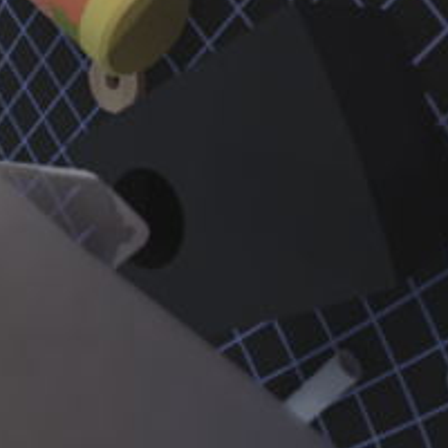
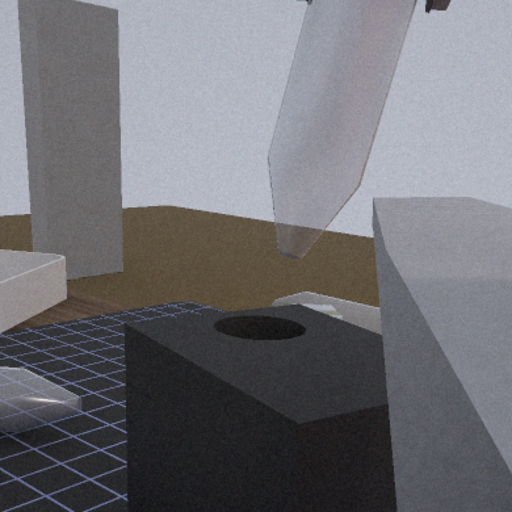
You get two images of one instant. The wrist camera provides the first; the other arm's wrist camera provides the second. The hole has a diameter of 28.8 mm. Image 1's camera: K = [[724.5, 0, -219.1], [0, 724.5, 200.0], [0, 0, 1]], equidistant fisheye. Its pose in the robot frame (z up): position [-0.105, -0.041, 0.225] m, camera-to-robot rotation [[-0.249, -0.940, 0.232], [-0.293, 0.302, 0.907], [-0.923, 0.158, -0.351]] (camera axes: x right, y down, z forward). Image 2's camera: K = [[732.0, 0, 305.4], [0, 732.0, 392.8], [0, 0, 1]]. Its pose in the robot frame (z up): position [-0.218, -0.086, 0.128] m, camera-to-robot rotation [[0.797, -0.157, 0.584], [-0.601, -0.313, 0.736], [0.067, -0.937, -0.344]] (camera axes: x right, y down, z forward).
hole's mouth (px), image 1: (144, 218)
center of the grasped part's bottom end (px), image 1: (137, 232)
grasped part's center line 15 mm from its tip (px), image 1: (98, 231)
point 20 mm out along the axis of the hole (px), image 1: (96, 232)
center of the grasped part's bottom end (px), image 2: (289, 255)
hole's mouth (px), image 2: (260, 327)
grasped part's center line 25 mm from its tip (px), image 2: (315, 165)
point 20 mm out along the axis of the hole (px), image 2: (263, 263)
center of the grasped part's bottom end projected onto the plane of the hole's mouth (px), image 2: (284, 345)
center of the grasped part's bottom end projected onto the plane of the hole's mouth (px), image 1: (199, 214)
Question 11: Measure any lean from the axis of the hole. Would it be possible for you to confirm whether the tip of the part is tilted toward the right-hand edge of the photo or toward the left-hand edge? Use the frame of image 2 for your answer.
It is tilted toward the left-hand edge.
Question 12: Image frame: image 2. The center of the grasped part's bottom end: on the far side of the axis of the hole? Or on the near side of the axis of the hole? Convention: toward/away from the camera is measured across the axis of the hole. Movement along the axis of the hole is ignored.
near side
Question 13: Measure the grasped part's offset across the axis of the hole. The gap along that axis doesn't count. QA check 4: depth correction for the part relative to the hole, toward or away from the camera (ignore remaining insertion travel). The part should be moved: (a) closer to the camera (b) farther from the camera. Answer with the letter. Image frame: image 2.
b
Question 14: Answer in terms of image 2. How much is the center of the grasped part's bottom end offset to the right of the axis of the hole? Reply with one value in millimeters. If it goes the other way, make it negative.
7.6
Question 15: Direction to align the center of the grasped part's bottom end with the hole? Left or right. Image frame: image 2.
left
